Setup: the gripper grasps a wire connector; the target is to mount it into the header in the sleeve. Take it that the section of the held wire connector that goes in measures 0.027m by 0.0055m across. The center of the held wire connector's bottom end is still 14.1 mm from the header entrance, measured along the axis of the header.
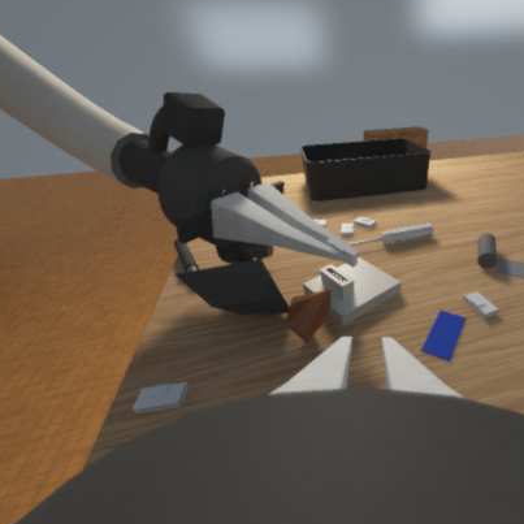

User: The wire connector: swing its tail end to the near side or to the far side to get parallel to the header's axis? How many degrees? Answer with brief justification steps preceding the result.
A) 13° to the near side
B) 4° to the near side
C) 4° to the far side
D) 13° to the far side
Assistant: Lower end at [343, 259]
10 mm back along its center line: [342, 250]
If it were straight, that would be at [342, 249]
The difference has a component of 1.3 px to the near side
At about 0.6 px/mm, that's 1.3 / 0.6 = 2.2 mm
Its tail end leans asin(2.2 / 10) = 13° that way, so its lower end points to the far side
So: D
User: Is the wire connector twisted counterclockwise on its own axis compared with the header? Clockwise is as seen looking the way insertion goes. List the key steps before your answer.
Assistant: Across its lower end, its midline runs from [331, 252] to [355, 266]
Matched to the header, that would run from [333, 250] to [353, 268]
So it's rolled about 12° counterclockwise
So: Yes
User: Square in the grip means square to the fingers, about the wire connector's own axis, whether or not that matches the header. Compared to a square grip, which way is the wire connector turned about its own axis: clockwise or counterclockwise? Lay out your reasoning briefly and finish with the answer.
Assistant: Across its lower end, its midline runs from [331, 252] to [355, 266]
Square in the fingers, that would run from [329, 254] to [357, 263]
So it's rolled about 16° clockwise
So: Clockwise
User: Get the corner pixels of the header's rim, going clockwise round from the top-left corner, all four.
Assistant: [324, 269], [330, 267], [348, 279], [343, 282]
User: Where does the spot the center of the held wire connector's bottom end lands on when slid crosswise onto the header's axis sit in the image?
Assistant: [335, 260]
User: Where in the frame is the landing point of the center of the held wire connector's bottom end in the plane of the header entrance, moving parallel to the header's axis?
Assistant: [344, 272]
